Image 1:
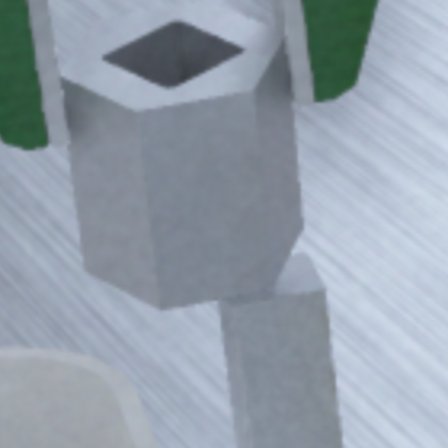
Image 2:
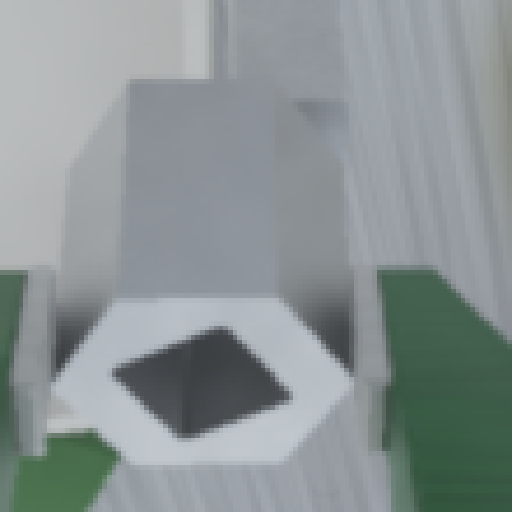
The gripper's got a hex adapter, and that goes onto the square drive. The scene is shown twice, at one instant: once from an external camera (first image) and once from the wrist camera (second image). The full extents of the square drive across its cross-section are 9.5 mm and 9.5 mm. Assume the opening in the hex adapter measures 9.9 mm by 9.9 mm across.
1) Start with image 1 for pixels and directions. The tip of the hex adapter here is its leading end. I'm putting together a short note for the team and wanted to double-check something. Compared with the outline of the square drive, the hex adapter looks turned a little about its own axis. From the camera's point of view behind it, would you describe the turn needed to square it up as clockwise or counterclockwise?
Clockwise
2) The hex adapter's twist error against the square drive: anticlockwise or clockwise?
The twist error is anticlockwise.
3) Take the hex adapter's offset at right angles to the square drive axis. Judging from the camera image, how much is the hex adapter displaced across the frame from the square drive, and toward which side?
6.7 mm toward the left
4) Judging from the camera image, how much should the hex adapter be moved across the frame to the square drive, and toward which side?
6.7 mm toward the right
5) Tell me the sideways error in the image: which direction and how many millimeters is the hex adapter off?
Left, 6.7 mm
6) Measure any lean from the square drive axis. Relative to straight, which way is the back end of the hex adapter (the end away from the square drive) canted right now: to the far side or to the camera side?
Camera side
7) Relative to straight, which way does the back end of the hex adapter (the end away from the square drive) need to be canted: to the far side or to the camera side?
Far side
